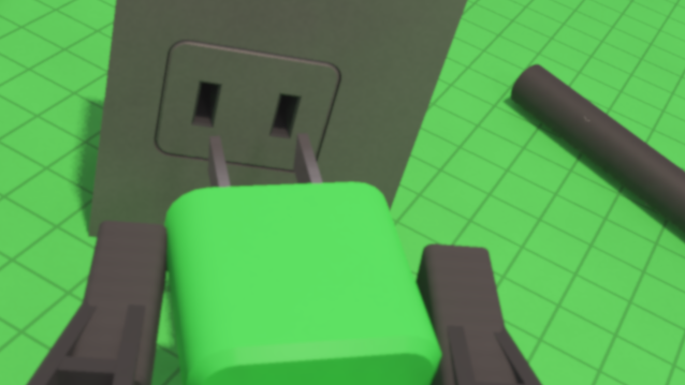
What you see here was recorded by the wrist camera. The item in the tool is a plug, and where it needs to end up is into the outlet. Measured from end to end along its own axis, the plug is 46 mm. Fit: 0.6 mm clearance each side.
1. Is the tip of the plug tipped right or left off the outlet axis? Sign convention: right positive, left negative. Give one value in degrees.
-6
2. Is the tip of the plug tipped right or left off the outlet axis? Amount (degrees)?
6° left
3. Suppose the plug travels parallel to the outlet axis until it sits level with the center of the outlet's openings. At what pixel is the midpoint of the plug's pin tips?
[252, 91]
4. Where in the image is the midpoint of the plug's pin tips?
[257, 150]
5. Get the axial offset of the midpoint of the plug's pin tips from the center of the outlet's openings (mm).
15.7
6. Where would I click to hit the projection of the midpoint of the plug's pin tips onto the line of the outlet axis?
[249, 170]
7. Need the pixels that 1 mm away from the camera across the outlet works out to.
5.3
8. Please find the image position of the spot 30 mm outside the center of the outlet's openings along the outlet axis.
[253, 234]
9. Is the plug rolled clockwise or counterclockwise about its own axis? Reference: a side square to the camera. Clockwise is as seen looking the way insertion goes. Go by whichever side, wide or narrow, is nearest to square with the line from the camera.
clockwise
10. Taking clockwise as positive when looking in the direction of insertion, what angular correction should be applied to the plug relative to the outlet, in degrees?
7°
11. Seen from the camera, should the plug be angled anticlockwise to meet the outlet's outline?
No
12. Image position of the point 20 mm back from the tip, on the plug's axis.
[279, 243]
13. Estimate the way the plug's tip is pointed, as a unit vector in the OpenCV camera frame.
[-0.17, -0.70, 0.69]
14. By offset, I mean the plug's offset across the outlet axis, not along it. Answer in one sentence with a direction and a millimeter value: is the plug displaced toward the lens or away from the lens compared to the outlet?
It is displaced 3.6 mm toward the lens.
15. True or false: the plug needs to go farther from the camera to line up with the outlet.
True
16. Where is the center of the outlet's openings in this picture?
[246, 110]
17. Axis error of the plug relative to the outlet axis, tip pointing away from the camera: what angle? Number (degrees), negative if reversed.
-2
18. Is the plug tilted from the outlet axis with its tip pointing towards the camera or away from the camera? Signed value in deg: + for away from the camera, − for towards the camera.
-2
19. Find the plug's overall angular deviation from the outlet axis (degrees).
6
